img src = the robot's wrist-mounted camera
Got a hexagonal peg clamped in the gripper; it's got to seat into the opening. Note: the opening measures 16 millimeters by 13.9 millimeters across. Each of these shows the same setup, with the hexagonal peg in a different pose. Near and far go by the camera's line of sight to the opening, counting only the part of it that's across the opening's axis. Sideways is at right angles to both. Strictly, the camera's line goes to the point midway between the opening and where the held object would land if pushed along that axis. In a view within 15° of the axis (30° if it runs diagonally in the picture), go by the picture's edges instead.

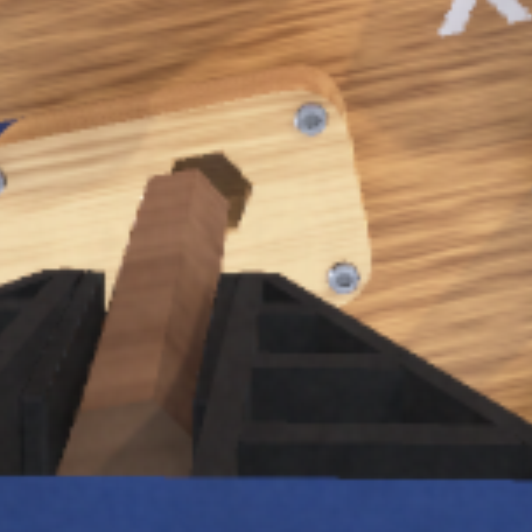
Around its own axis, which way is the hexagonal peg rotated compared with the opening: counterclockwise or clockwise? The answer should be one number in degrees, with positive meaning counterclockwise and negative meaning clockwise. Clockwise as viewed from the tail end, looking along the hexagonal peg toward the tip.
-1
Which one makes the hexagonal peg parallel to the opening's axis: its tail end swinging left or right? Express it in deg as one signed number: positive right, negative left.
-3
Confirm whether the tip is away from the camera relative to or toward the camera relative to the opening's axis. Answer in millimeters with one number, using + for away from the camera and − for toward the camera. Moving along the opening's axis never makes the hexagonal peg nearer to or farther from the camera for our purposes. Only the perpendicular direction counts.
-5.6
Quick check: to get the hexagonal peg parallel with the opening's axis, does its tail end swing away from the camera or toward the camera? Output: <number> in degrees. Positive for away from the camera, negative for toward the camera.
-4
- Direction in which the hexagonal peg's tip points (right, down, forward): [-0.05, -0.27, 0.96]

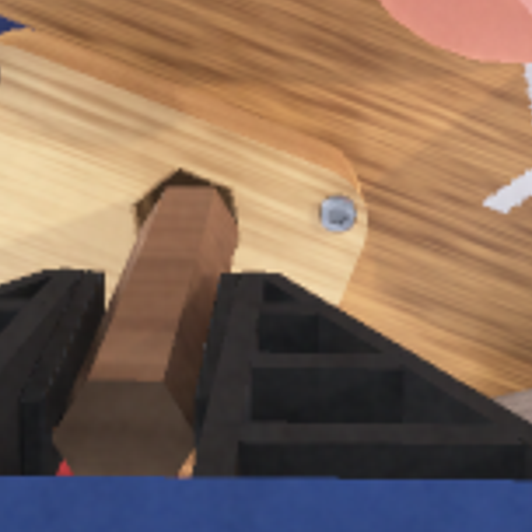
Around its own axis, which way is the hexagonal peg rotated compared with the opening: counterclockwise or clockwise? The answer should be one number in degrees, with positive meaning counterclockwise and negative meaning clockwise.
+20
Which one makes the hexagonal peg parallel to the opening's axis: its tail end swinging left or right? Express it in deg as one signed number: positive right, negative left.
0
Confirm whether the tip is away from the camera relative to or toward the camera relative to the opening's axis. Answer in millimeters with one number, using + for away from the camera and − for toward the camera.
+0.1
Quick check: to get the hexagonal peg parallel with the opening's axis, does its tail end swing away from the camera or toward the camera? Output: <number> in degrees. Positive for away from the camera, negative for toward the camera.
-4
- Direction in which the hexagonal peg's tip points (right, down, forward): [-0.03, -0.19, 0.98]

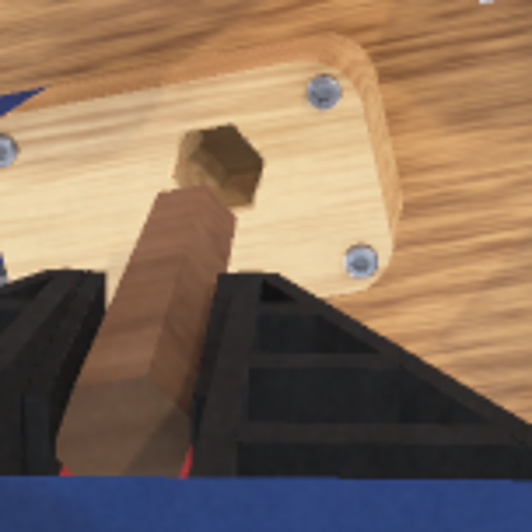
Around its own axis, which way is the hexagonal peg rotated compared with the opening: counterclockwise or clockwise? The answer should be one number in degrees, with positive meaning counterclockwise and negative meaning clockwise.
-2
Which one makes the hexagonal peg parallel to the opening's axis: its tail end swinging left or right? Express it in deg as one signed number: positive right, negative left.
-9
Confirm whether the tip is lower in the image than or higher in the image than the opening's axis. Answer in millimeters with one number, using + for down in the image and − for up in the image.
+2.4
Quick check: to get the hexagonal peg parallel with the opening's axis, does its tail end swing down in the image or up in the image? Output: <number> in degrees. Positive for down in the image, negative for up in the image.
+2
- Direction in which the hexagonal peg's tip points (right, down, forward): [-0.03, -0.19, 0.98]

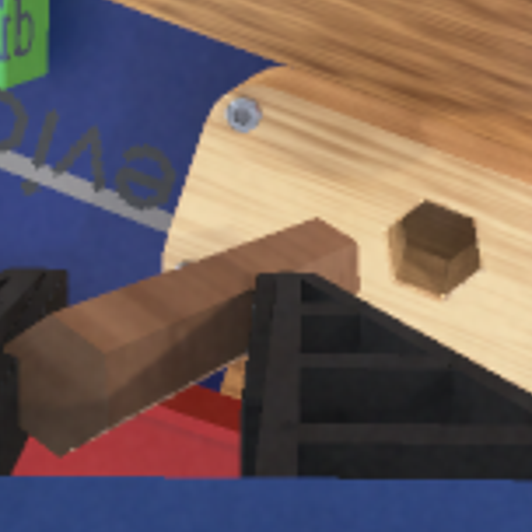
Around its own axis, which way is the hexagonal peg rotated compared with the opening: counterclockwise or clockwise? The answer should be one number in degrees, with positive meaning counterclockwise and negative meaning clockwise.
-5
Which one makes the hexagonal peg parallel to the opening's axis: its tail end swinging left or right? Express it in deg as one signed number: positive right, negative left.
+17
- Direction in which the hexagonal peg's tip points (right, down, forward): [0.41, -0.03, 0.91]

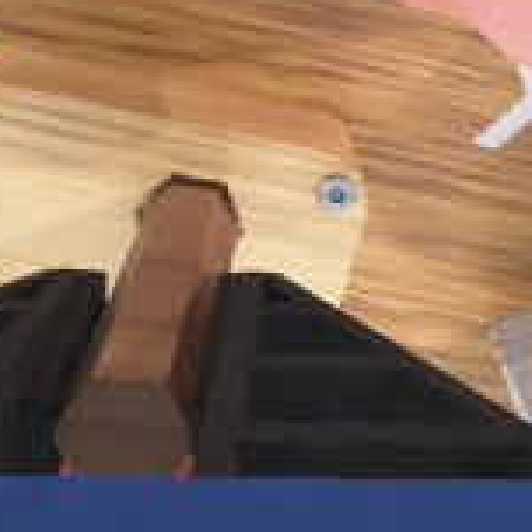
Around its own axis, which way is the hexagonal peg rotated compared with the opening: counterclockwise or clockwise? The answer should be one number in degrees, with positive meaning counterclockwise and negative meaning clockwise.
+8
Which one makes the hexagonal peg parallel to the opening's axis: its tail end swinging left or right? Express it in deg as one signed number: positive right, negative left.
+5
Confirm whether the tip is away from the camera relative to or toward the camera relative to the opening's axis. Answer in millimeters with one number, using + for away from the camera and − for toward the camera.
-0.8
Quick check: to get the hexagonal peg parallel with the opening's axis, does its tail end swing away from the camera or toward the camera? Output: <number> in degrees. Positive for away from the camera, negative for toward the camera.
+4
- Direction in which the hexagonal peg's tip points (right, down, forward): [-0.03, -0.19, 0.98]

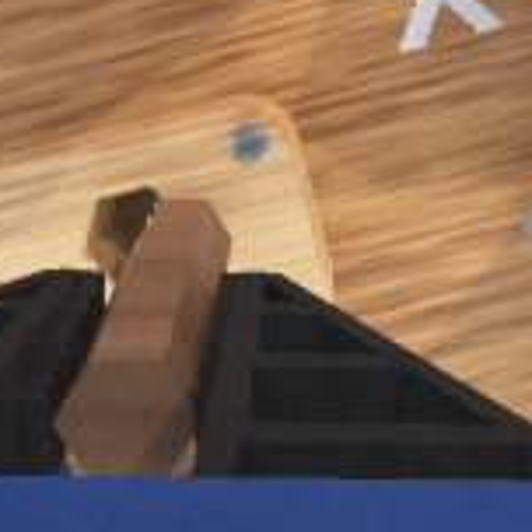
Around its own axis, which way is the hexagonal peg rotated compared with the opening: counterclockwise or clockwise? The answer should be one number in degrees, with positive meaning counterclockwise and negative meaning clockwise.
-15
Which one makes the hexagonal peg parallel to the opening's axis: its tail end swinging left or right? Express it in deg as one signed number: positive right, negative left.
-3
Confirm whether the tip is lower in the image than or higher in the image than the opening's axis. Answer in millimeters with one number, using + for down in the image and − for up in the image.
-0.4
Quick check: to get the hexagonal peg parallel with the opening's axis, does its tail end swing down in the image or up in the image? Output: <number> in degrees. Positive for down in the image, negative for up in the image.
-3
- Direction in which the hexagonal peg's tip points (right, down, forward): [-0.05, -0.13, 0.99]

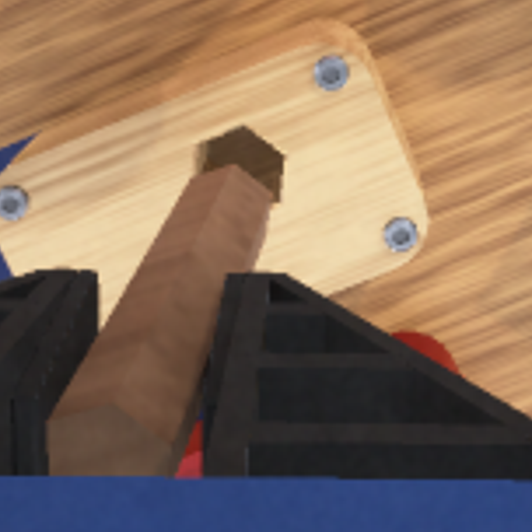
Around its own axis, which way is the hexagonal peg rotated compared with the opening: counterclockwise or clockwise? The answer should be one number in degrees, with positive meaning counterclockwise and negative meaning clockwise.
-2
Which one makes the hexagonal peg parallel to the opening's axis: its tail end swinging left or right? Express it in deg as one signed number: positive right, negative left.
+4
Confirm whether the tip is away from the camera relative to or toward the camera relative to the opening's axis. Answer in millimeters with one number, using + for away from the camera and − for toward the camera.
-0.1
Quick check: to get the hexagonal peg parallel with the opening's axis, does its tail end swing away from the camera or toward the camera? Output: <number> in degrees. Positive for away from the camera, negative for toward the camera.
-6
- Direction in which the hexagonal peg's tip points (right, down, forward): [0.10, -0.29, 0.95]

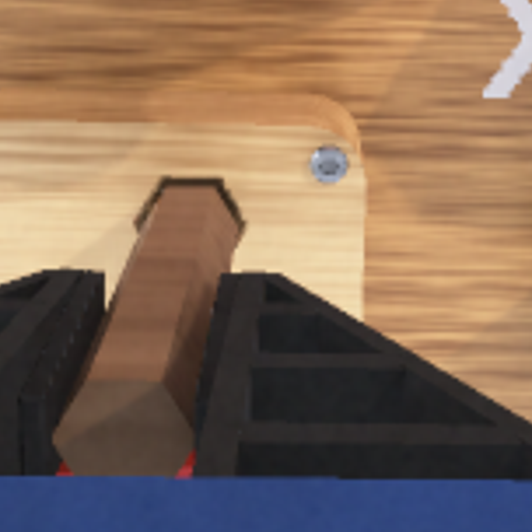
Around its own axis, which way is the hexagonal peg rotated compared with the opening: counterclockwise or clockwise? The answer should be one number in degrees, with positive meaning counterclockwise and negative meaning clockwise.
0
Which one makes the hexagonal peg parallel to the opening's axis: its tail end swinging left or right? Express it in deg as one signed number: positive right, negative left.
0
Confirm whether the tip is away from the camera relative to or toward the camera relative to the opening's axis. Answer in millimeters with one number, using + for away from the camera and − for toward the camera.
0.0
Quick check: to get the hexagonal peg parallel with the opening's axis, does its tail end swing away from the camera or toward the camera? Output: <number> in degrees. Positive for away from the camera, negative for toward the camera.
0
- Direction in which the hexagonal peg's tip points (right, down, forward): [-0.03, -0.19, 0.98]
